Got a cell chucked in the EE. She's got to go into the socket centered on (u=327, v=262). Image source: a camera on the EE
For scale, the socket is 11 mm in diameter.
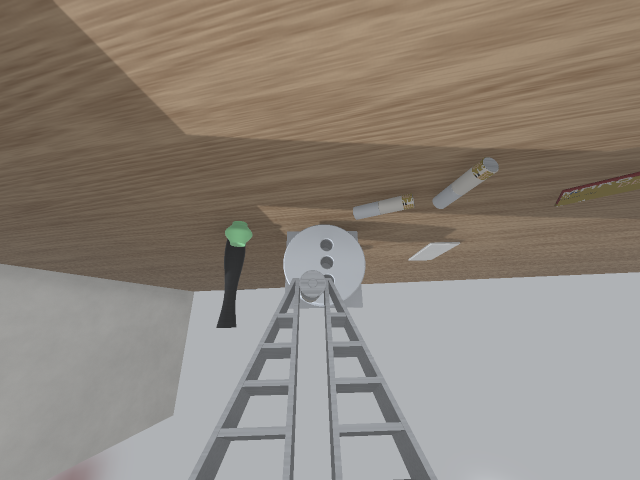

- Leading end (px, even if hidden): (310, 292)

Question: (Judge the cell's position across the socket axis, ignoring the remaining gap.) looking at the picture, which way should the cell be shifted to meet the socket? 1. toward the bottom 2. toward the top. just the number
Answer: 2

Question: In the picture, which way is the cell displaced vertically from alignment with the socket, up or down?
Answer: Down
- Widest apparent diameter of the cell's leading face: 18 px
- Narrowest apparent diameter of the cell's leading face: 17 px
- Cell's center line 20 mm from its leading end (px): (311, 289)

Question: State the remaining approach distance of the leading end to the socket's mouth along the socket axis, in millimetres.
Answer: Unclear from nearly end-on: about 38 to 58 mm. A side view would help.

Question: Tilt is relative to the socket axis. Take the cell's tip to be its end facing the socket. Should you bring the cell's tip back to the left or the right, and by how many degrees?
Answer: The right, 2°

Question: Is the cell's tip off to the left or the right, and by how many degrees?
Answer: The left, 2°
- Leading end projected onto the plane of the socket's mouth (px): (310, 299)
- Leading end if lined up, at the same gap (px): (332, 242)
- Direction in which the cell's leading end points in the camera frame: [-0.06, 0.31, 0.95]
